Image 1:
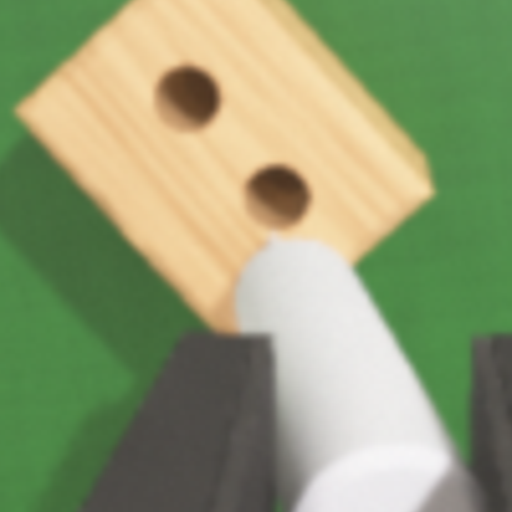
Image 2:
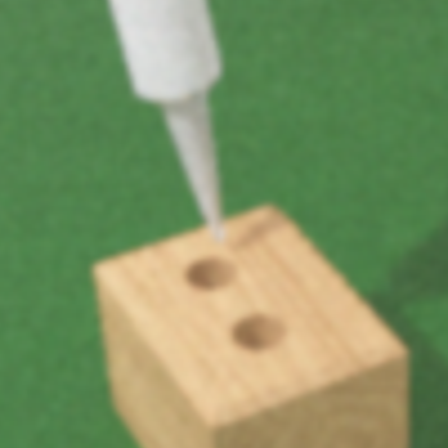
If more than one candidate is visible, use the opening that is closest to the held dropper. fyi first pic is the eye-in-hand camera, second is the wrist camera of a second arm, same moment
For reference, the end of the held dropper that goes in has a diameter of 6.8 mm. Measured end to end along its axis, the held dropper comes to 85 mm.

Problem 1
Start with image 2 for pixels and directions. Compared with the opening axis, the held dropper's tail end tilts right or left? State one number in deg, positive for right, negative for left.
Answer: -8

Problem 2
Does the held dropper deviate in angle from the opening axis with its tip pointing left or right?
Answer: Right

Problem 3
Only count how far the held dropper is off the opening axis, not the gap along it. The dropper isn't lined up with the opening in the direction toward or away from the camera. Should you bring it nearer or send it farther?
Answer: Nearer

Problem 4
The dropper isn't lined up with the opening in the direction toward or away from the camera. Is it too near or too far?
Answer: Too far

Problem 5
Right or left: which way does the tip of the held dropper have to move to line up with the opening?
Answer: Left

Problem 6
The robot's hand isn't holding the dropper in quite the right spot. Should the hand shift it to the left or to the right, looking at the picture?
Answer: It should shift it to the left.
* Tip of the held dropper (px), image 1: (273, 239)
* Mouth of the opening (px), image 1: (276, 197)
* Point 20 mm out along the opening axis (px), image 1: (263, 233)
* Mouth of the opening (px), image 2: (211, 273)
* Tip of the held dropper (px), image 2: (219, 238)
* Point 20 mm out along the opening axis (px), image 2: (201, 159)
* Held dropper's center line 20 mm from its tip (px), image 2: (189, 123)
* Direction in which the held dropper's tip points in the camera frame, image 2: [0.17, 0.78, 0.60]
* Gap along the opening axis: 3 mm
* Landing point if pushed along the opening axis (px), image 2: (220, 255)
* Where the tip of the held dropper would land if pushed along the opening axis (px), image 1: (275, 233)

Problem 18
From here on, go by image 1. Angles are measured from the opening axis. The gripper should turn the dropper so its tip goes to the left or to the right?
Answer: So the tip goes to the right.

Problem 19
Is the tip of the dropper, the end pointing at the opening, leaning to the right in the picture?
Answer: No
